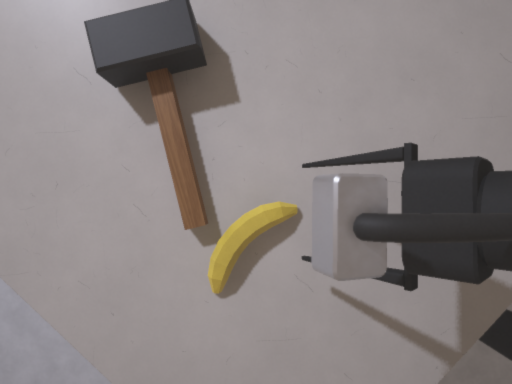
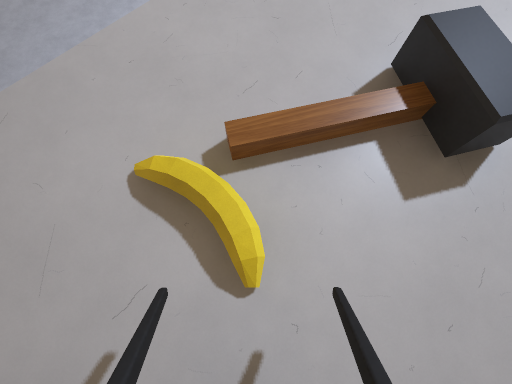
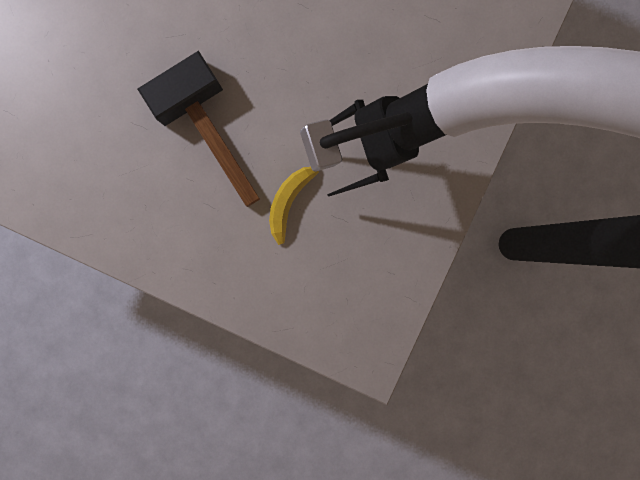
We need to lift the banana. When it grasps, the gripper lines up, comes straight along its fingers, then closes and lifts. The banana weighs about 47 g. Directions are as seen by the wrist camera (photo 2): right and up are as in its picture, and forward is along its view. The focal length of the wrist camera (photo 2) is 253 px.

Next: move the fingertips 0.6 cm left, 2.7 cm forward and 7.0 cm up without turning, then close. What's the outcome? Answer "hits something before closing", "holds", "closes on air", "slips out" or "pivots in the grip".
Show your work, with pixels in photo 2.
Open fingertips: (172, 161) and (309, 162)
Their height above the table: 4.2 cm
Way in: clear.
Between the pads: nothing. They close 2.3 cm to the side of it.
Answer: closes on air

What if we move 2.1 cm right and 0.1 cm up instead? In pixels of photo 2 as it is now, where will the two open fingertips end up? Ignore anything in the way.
(207, 290) and (372, 289)

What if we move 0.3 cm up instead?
(167, 285) and (332, 284)

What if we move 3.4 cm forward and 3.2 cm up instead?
(186, 221) and (316, 221)

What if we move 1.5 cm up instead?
(167, 261) and (332, 261)

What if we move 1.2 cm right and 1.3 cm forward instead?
(197, 282) and (346, 281)

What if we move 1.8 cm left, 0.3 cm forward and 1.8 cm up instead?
(134, 255) and (296, 255)

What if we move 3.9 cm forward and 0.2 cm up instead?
(187, 266) and (315, 265)
